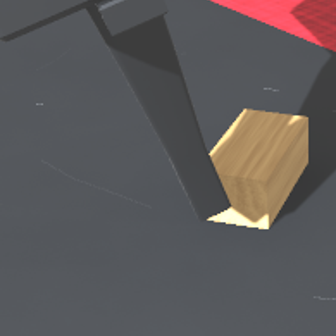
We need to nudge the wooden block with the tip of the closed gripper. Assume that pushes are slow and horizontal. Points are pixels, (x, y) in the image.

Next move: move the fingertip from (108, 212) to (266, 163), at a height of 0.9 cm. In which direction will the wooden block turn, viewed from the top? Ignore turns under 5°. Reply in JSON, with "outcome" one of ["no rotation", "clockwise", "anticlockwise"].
{"outcome": "anticlockwise"}
